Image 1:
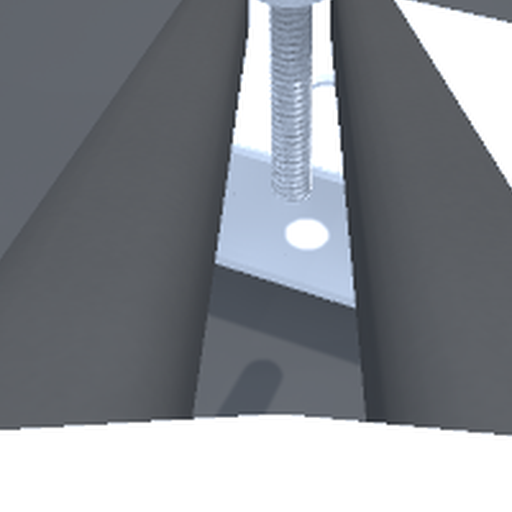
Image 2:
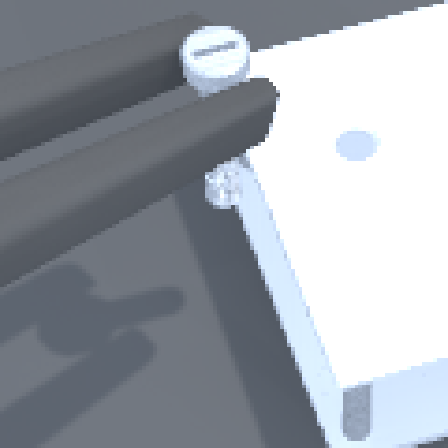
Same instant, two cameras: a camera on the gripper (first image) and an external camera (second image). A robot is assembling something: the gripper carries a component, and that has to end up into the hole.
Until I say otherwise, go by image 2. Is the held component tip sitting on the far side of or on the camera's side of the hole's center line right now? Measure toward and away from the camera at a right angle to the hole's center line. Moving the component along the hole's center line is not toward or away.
Camera's side
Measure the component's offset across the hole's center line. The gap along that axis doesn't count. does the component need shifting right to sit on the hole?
yes
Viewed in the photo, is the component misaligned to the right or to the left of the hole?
Left
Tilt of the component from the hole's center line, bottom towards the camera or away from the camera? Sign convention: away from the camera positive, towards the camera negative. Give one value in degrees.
-1
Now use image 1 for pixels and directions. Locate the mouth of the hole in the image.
(328, 89)
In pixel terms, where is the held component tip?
(292, 191)
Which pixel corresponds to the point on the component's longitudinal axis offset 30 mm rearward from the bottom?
(291, 19)
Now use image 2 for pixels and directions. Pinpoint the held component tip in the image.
(223, 195)
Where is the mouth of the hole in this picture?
(355, 141)
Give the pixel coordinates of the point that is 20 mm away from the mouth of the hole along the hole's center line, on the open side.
(357, 72)
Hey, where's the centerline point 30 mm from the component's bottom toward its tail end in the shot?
(217, 87)
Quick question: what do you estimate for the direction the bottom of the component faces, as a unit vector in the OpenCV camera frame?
[0.01, 0.72, 0.70]
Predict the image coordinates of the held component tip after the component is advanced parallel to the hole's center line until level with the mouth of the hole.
(223, 196)
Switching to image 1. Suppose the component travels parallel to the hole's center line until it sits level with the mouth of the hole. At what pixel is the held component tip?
(292, 192)
